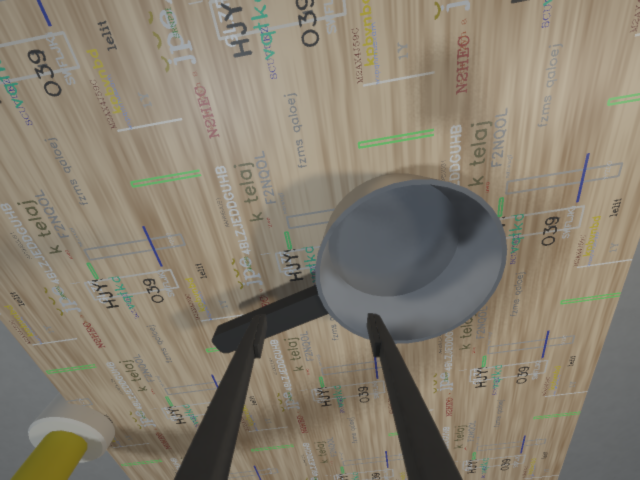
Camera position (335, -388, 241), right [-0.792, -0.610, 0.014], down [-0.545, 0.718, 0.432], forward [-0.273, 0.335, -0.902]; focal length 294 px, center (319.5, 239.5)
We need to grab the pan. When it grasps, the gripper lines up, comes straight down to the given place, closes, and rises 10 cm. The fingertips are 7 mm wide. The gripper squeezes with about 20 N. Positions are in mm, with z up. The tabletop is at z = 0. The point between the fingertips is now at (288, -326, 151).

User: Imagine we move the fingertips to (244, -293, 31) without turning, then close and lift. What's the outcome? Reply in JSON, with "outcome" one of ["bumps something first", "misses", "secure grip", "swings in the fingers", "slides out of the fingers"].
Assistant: {"outcome": "swings in the fingers"}

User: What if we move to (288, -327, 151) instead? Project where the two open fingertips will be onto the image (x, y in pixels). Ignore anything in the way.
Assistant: (268, 318) and (368, 317)

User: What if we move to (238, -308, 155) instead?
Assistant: (337, 405) and (425, 404)

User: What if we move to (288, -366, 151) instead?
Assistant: (329, 248) and (442, 247)

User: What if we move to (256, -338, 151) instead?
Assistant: (348, 339) and (444, 338)

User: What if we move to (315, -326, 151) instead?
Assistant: (205, 285) and (312, 284)

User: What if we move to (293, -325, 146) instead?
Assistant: (257, 308) and (355, 307)

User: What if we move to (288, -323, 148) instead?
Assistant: (263, 320) and (360, 319)

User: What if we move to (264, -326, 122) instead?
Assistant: (315, 303) and (393, 303)
